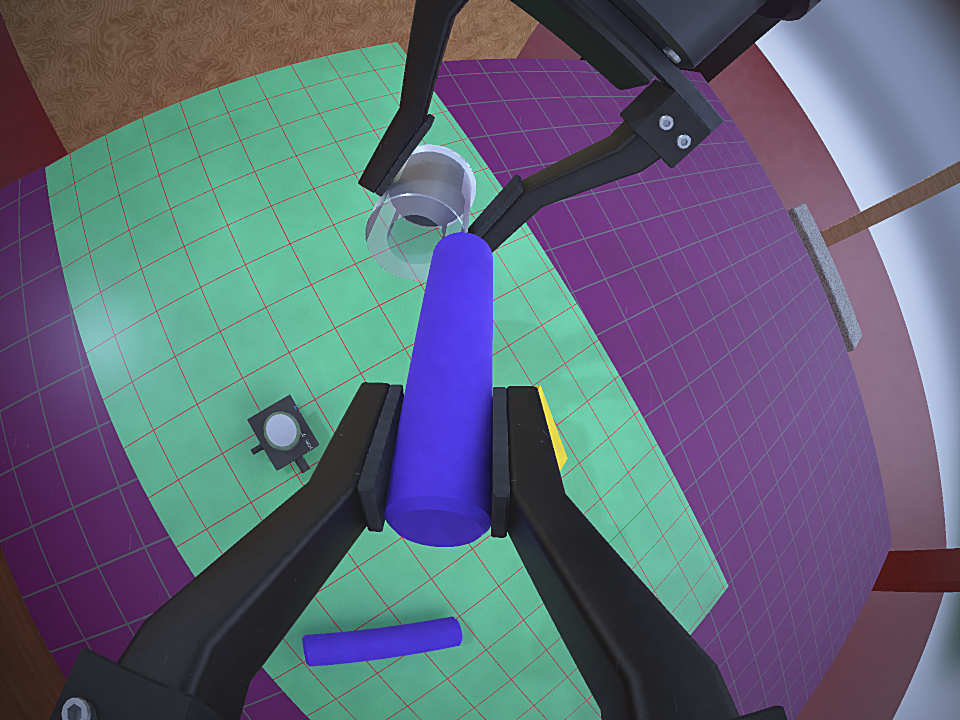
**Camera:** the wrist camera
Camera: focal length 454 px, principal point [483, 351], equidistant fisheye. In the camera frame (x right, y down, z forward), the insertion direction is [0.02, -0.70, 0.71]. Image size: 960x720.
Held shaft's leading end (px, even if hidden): [462, 256]
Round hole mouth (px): [415, 240]
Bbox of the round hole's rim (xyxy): [386, 214, 443, 264]
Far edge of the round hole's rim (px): [411, 263]
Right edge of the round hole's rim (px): [443, 245]
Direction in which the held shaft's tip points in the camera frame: [0.02, -0.67, 0.74]
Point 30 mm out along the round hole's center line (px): [398, 301]
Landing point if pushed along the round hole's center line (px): [464, 242]
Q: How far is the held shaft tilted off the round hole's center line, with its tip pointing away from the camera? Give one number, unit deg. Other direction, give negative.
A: 2
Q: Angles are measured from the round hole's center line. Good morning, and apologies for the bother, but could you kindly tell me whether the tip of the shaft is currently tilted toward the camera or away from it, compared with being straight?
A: Away
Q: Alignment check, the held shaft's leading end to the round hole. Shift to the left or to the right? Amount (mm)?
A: 14.8 mm left
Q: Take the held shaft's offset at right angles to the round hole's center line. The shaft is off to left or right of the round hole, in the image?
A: Right
